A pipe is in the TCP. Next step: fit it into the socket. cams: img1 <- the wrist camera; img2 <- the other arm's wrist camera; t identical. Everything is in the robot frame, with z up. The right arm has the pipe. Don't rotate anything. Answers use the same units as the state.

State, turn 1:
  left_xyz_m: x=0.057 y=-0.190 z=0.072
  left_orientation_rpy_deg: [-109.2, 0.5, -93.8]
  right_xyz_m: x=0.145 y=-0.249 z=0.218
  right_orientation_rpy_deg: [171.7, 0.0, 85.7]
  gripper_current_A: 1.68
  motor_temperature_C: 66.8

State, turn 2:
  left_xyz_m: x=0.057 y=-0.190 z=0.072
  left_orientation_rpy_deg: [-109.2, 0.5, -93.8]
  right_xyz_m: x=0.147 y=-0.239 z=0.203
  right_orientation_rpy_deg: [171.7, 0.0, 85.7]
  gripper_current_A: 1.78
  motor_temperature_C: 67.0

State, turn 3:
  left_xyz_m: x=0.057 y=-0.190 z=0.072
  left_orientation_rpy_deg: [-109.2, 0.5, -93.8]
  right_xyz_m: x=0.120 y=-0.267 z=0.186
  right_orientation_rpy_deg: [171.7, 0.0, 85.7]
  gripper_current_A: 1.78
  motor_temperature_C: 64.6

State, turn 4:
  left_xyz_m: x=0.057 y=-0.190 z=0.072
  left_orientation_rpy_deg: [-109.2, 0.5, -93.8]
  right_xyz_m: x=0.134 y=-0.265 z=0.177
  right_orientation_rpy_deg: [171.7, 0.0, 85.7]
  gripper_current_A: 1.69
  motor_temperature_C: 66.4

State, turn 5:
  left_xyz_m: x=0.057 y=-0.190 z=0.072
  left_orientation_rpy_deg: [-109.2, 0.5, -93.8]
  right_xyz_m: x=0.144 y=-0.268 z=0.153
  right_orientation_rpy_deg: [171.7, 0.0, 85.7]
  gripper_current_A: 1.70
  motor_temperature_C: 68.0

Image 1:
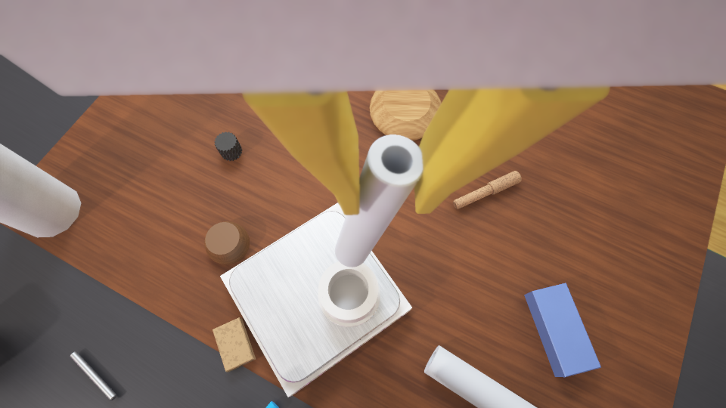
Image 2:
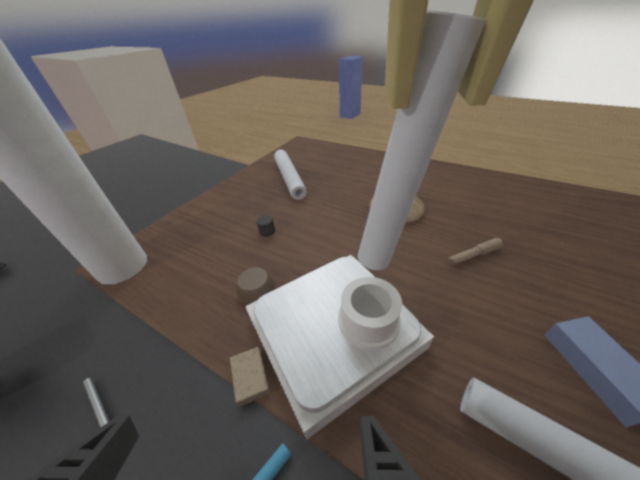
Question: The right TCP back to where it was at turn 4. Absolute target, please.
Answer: x=0.134 y=-0.265 z=0.177
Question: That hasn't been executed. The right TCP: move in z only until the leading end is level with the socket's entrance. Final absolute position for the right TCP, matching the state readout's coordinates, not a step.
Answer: x=0.144 y=-0.268 z=0.136
